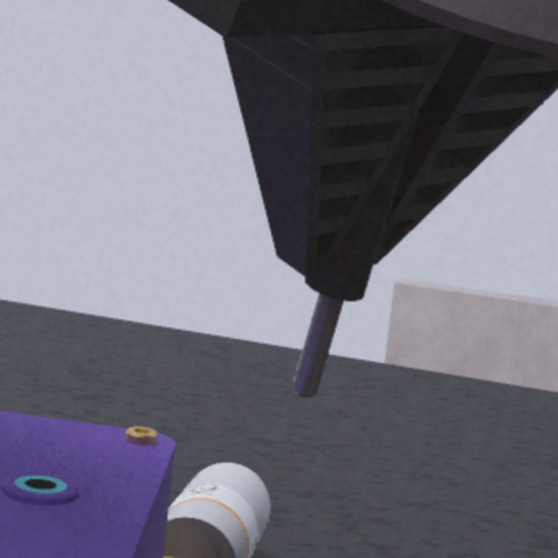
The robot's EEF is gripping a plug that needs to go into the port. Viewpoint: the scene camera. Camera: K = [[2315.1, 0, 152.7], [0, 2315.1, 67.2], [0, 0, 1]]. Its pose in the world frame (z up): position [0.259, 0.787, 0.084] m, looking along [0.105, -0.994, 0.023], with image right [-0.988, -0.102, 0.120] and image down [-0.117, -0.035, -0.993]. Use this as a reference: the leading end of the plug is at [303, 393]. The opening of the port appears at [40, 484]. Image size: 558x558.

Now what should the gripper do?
Tilt the plug's back end 9° left and 8° to the far side, pivoting on its leading end. Shift the plug 37.6 mm left and 21.2 mm to the near side. Then push it straight in.
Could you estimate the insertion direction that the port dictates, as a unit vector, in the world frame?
[0.00, -0.16, -0.99]
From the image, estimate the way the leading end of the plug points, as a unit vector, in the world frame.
[0.16, -0.29, -0.94]
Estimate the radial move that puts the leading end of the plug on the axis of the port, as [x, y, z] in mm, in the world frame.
[35.8, 23.8, -3.9]
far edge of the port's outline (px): [42, 479]
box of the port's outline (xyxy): [24, 479, 57, 490]
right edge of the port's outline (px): [57, 486]
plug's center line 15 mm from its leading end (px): [329, 305]
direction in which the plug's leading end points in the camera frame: [-0.24, 0.93, 0.28]
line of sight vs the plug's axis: 67°
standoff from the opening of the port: 12.0 mm
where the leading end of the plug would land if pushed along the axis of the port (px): [294, 468]
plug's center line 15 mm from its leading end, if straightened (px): [314, 298]
